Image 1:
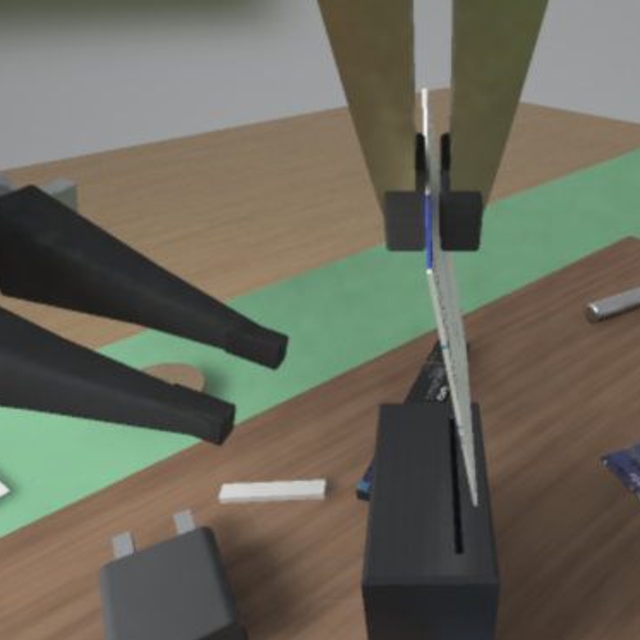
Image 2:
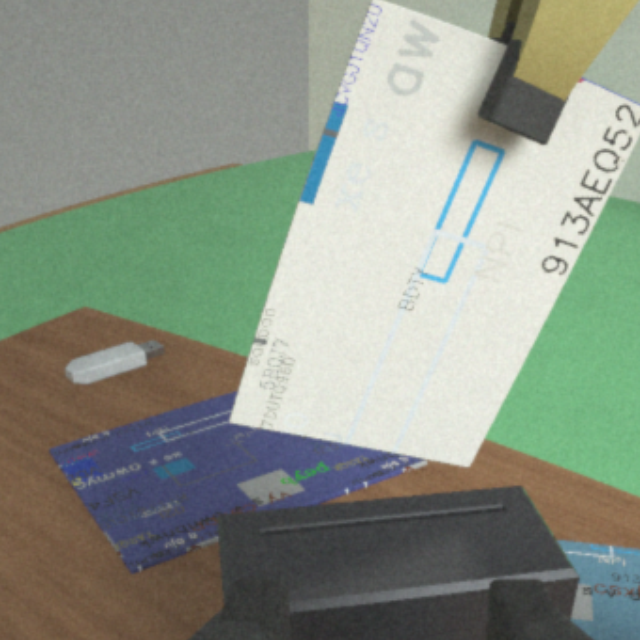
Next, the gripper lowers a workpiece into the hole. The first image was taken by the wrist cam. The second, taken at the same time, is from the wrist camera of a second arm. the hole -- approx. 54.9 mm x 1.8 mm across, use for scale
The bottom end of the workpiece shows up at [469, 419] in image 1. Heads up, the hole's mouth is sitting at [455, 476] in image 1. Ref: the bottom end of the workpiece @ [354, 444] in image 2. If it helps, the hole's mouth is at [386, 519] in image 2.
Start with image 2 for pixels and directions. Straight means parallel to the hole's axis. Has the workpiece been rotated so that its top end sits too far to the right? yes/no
yes
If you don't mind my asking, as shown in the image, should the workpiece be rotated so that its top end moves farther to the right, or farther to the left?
Its top end should move 19° farther to the left.
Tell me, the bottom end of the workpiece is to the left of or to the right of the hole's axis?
left
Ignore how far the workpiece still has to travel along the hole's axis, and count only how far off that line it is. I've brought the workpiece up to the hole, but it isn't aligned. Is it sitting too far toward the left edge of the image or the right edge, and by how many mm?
The left edge, 7.0 mm
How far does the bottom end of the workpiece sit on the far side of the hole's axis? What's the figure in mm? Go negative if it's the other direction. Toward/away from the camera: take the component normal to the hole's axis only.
2.8
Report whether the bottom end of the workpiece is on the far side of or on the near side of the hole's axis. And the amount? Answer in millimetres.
far side, 2.8 mm
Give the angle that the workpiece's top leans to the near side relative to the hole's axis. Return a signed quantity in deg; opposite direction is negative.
4
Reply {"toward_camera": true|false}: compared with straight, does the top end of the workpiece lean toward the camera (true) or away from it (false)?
{"toward_camera": true}
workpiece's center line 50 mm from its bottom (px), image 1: [450, 303]
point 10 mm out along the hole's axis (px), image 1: [456, 451]
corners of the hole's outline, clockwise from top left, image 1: [449, 418], [454, 417], [463, 550], [456, 550]
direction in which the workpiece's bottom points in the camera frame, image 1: [0.14, 0.60, 0.79]
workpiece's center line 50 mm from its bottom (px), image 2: [444, 231]
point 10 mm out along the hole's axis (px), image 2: [387, 480]
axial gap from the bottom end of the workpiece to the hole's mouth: 17.1 mm
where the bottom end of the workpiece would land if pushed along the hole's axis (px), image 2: [354, 512]
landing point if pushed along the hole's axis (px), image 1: [467, 461]
